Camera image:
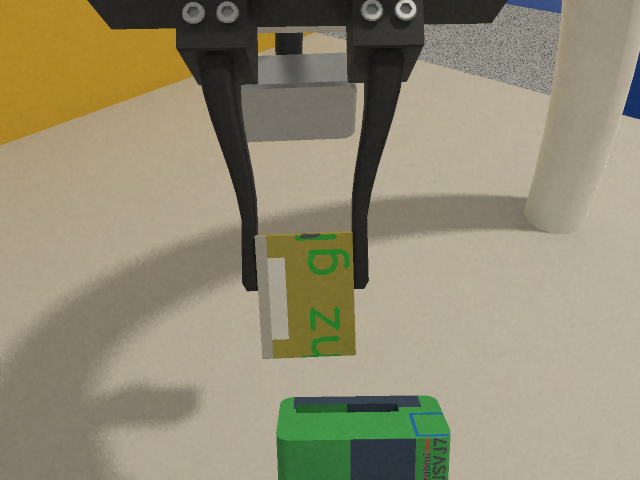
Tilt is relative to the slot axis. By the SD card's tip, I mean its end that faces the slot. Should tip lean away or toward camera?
away
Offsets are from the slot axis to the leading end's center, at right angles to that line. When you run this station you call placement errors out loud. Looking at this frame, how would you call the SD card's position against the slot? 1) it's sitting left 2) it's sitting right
1
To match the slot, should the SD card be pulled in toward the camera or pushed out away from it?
Pulled in
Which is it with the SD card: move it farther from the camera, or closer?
Move it closer to the camera, 5.7 mm.
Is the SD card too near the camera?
No
